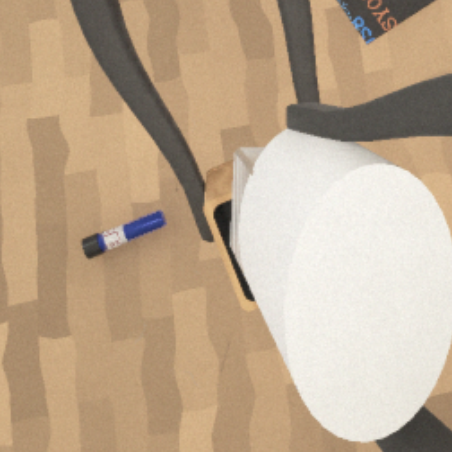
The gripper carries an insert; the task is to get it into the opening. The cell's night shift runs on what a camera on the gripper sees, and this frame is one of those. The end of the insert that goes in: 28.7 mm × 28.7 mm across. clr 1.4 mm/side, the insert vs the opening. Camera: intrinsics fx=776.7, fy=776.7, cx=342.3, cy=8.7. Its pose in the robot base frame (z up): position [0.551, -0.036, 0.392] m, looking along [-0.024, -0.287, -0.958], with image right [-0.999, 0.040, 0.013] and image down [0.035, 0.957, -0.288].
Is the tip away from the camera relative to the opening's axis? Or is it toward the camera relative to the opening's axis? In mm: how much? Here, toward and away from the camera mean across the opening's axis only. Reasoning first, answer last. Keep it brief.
Tip at [281, 196], opening at [280, 236]
Gap along the axis ≈ 3.7 mm
Pushed straight in, it lands at [280, 192]
Its miss has a component of 42.3 px toward the camera
Scale that way ≈ 3.33 px/mm
Offset = 42.3 / 3.33 = 12.7 mm
Answer: 12.7 mm toward
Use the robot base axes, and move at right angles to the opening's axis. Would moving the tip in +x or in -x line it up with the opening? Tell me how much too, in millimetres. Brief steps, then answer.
Move right ≈ -2.7 mm, along [-0.98, -0.19, -0.05]
Move away from the camera ≈ 12.7 mm, along [-0.16, 0.91, -0.38]
x: -2.7 × -0.98 + 12.7 × -0.16 = 0.6 mm
Answer: 0.6 mm +x
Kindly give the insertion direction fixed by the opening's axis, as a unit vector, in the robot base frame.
[0.12, -0.36, -0.92]
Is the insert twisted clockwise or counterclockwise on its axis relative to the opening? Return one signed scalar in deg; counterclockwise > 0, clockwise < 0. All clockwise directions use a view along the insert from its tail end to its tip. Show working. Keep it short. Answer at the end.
Across its tip, its midline runs from [233, 197] to [327, 195]
Matched to the opening, that would run from [236, 217] to [324, 177]
So it's rolled about 23° clockwise
Answer: -23
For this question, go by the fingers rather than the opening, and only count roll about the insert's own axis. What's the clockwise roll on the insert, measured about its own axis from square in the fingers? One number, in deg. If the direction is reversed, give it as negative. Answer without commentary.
6
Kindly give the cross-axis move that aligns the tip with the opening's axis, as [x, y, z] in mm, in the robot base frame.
[0.6, 12.1, -4.7]
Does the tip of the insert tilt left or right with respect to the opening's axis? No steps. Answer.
Left
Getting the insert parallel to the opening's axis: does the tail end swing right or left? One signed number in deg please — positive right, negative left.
-8
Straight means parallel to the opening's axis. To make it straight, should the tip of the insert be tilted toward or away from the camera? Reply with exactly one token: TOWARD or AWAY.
TOWARD
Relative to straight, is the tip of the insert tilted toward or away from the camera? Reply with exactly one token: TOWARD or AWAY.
AWAY
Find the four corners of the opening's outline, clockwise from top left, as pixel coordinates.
[209, 207], [312, 167], [348, 263], [248, 305]
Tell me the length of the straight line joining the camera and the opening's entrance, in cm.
23.6 cm
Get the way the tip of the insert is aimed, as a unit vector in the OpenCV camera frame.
[-0.28, 0.00, 0.96]
